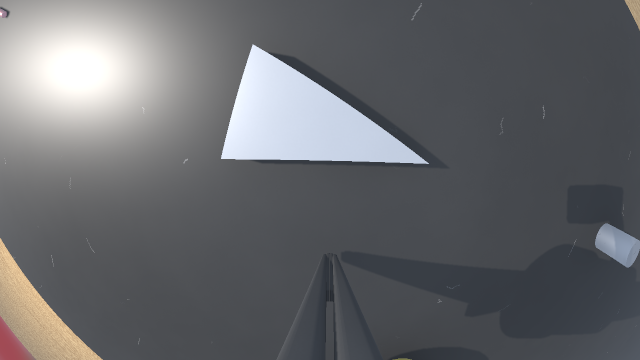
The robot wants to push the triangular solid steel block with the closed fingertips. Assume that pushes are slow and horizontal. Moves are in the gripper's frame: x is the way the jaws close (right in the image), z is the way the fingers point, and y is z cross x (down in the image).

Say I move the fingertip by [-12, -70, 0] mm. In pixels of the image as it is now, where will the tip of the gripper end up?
[300, 121]

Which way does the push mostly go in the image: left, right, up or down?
up

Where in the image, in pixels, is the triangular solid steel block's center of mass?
[301, 120]

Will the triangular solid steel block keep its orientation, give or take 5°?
Yes

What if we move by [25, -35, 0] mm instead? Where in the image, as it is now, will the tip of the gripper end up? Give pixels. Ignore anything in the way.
[381, 192]

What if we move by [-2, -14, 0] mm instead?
[326, 234]

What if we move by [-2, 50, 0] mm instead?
[326, 326]

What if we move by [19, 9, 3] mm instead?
[363, 268]

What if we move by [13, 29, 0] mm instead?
[352, 301]
